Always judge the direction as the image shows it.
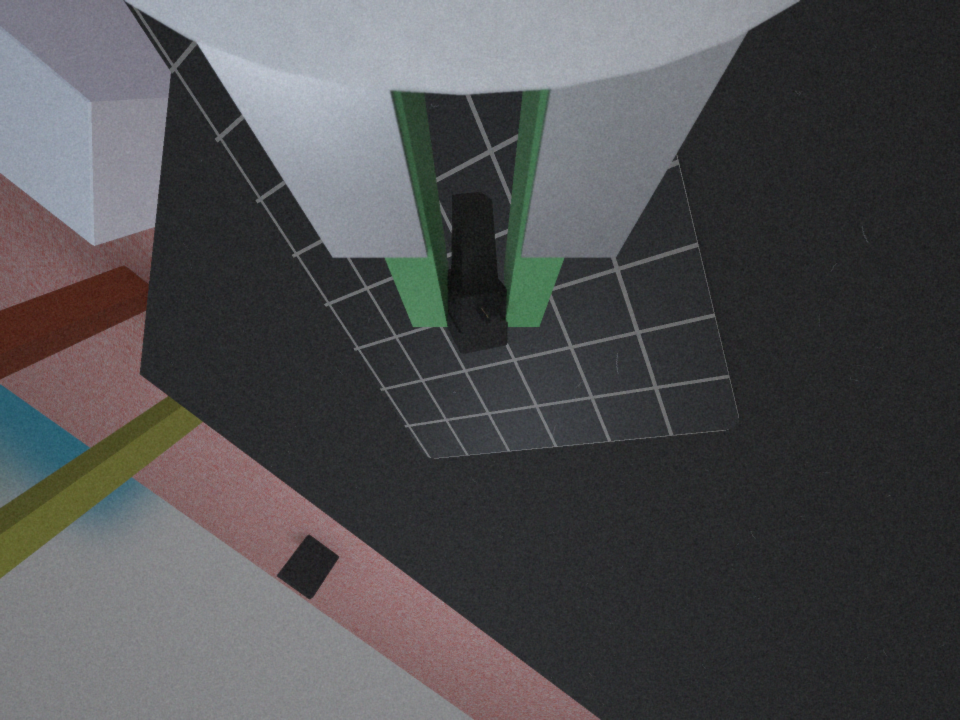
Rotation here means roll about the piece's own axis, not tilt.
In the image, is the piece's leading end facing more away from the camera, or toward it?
away
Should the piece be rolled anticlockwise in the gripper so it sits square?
no
